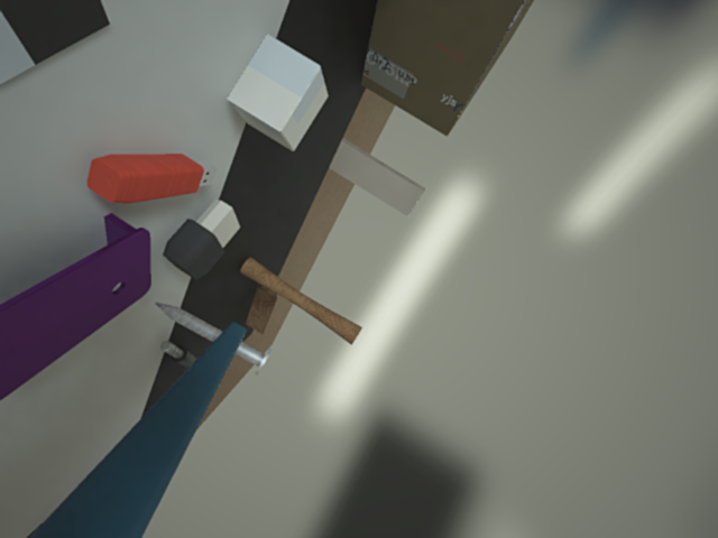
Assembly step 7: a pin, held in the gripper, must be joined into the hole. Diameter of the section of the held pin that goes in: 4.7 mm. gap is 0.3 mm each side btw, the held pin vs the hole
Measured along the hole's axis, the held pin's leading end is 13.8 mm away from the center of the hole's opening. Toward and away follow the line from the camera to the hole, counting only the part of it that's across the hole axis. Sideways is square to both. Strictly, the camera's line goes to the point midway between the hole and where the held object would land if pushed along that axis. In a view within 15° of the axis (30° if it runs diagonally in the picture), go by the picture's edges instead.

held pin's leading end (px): [155, 302]
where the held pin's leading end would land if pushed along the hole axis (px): [124, 282]
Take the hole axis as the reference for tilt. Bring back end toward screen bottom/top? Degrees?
Toward screen bottom, 4°
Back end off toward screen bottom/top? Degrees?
Toward screen top, 4°
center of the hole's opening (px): [119, 288]
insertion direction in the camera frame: [-0.85, -0.53, 0.05]
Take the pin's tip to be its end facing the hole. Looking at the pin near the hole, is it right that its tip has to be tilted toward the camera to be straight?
No
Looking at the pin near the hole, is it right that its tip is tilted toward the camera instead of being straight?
Yes
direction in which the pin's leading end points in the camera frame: [-0.86, -0.50, -0.06]
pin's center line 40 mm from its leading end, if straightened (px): [248, 363]
